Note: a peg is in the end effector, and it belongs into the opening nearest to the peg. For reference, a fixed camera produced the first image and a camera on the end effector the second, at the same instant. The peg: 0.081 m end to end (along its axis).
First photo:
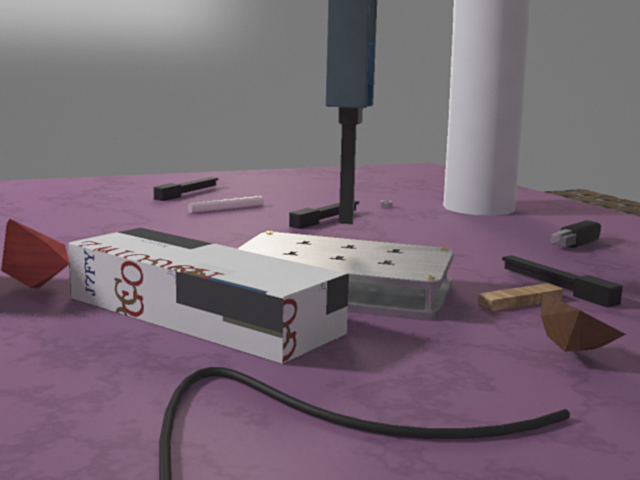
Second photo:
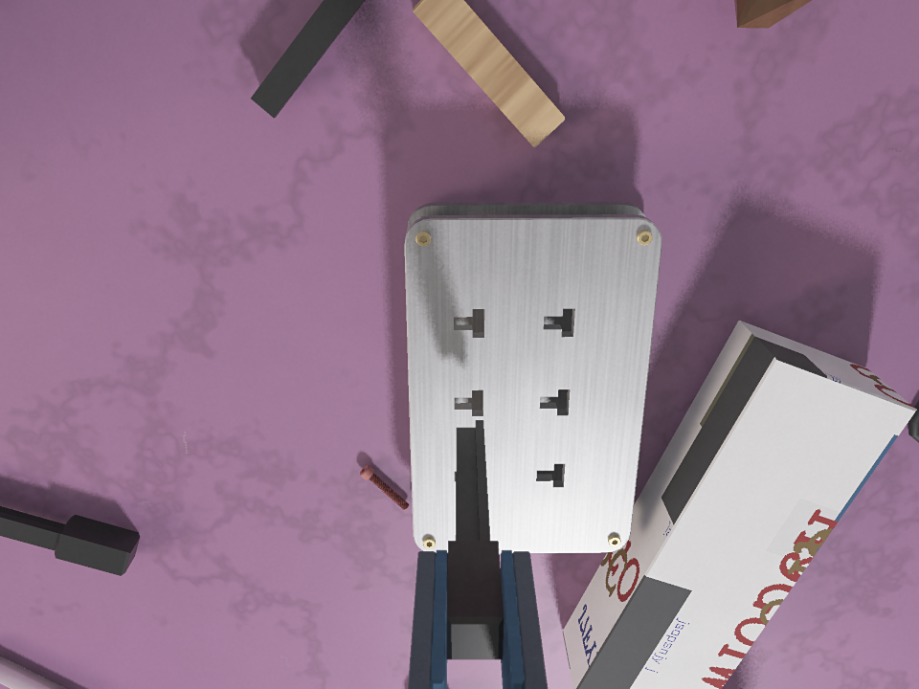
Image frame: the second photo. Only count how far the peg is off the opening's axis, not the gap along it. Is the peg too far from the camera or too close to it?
Too far from the camera, by 2 mm.
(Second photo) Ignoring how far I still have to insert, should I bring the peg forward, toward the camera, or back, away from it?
I should bring it forward.
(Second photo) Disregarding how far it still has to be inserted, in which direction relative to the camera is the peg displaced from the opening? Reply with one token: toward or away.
away
